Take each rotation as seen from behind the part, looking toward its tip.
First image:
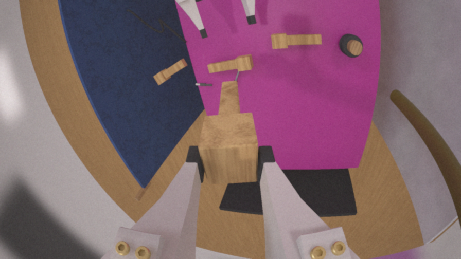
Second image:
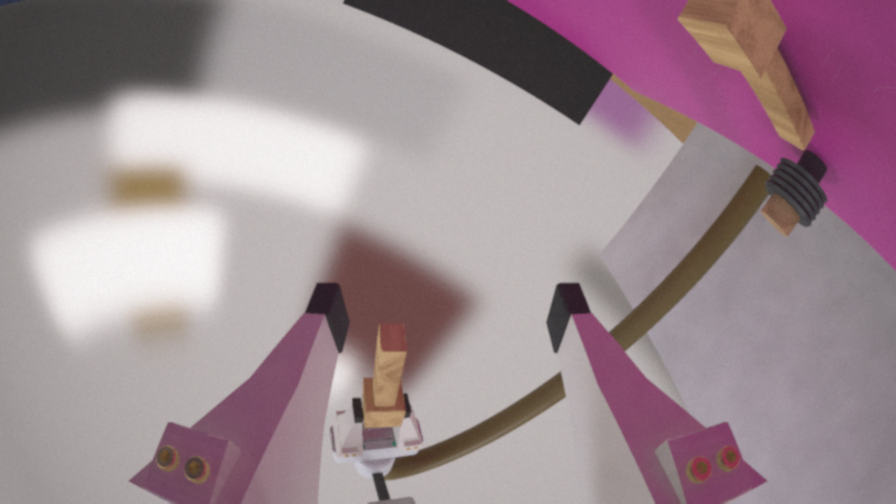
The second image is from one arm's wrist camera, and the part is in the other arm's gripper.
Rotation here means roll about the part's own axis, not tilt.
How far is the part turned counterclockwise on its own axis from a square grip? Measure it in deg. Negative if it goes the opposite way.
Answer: 5
